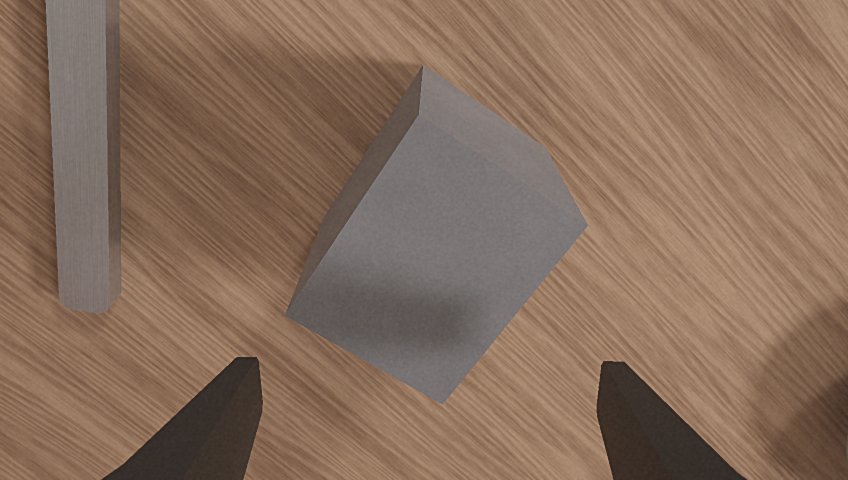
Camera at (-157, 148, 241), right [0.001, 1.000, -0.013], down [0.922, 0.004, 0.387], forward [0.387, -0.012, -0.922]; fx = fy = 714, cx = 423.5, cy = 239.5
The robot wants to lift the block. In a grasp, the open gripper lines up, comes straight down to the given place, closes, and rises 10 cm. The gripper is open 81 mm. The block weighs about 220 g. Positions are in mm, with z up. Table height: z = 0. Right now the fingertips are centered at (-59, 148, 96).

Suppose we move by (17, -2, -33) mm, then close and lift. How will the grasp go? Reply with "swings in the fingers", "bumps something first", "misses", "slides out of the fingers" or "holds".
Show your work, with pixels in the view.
Open fingertips: (285, 367) and (563, 370)
Their height above the table: 63 mm
Way in: clear.
The fingers overlap it by 10 mm from their tips.
They meet a corner or a slope.
That's too steep for friction to hold.
Answer: slides out of the fingers

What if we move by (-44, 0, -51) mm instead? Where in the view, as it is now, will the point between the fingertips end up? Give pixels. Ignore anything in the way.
(430, 147)

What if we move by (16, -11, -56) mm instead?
(395, 326)
